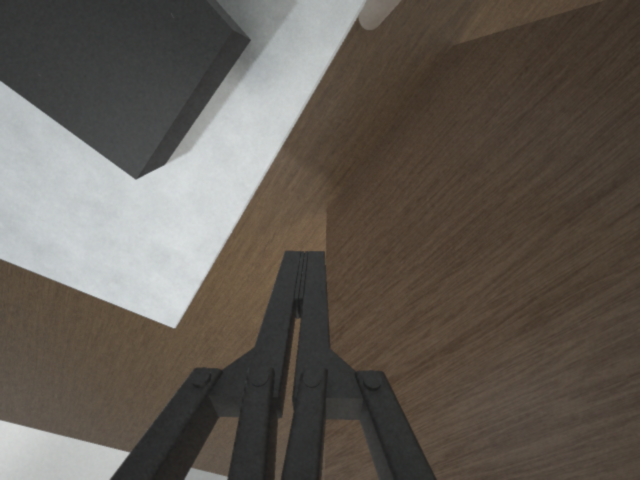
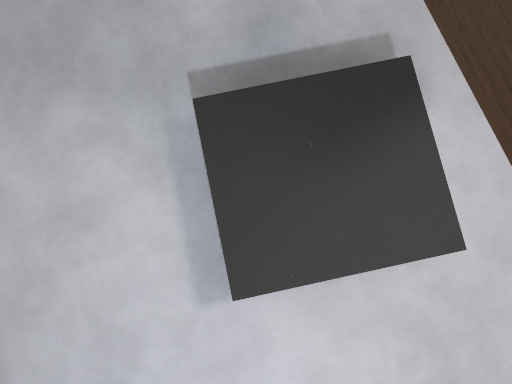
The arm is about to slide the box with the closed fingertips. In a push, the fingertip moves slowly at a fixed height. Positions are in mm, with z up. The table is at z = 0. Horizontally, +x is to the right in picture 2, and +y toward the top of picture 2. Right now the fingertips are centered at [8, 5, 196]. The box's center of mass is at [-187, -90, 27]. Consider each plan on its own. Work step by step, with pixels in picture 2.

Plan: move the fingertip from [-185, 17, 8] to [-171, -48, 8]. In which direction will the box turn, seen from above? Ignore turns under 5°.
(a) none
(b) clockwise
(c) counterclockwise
Center of mass: [320, 178]
Path: [316, 71] to [332, 137]
Looking along the push, its line passes 24 mm left of the center of mass.
Pushing on the left turns it clockwise.
Answer: b

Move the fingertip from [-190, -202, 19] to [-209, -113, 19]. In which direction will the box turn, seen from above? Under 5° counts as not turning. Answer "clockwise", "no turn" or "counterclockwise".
Center of mass: [320, 178]
Path: [318, 311] to [293, 205]
Looking along the push, its line passes 27 mm left of the center of mass.
Pushing on the left turns it clockwise.
Answer: clockwise

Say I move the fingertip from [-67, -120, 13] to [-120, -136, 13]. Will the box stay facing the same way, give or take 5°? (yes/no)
Center of mass: [320, 178]
Path: [454, 215] to [395, 233]
Looking along the push, its line passes 64 mm left of the center of mass.
Pushing on the left turns it clockwise.
Answer: no

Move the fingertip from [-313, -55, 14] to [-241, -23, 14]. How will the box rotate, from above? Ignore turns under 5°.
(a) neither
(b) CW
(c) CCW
Center of mass: [320, 178]
Path: [176, 142] to [257, 108]
Looking along the push, its line passes 84 mm left of the center of mass.
Pushing on the left turns it clockwise.
Answer: b

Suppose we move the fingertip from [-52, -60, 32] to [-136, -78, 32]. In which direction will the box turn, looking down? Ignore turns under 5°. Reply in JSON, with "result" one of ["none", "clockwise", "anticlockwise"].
Center of mass: [320, 178]
Path: [477, 143] to [380, 163]
Looking along the push, its line passes 1 mm right of the center of mass.
That leaves almost no lever to turn it.
Answer: {"result": "none"}
